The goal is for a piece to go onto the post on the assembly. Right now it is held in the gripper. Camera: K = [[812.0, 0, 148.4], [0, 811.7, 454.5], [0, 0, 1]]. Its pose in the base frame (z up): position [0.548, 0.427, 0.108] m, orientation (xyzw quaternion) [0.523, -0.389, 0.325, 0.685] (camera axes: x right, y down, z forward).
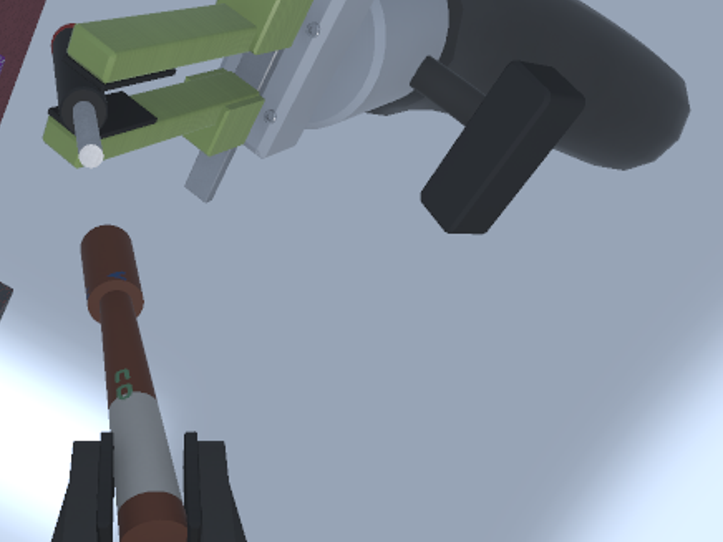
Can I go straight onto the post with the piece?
Yes. It's lined up and straight, so guide it straight on.

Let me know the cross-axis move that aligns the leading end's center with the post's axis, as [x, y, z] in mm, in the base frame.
[0.0, 0.0, 0.0]

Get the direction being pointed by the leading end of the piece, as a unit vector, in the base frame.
[0.42, -0.84, -0.34]

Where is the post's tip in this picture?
(91, 156)

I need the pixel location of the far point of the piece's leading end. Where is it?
(109, 269)

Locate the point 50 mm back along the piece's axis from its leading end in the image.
(131, 399)

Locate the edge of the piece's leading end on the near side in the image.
(102, 224)

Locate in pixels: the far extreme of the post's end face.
(93, 167)

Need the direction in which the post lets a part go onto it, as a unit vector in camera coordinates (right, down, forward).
[-0.13, -0.72, 0.68]

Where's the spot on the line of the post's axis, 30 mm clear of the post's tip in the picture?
(101, 216)

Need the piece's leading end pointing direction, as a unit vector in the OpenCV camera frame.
[-0.13, -0.72, 0.68]

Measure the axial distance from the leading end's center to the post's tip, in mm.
43 mm

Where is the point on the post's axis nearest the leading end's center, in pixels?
(106, 247)

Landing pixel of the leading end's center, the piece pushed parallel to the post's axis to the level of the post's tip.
(91, 156)
